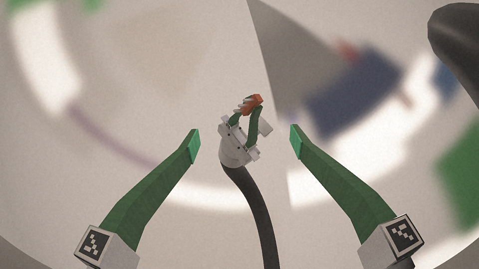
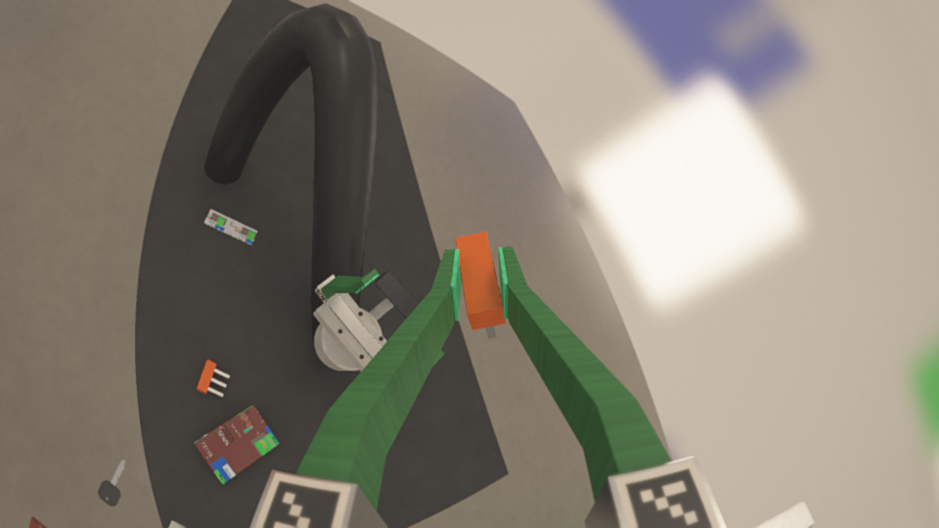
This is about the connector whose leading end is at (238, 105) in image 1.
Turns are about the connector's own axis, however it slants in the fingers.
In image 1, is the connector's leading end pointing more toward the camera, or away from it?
Toward
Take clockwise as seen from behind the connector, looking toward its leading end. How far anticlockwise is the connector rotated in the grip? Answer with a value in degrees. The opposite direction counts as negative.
7
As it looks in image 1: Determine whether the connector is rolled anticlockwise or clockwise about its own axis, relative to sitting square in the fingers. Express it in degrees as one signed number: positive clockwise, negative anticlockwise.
7
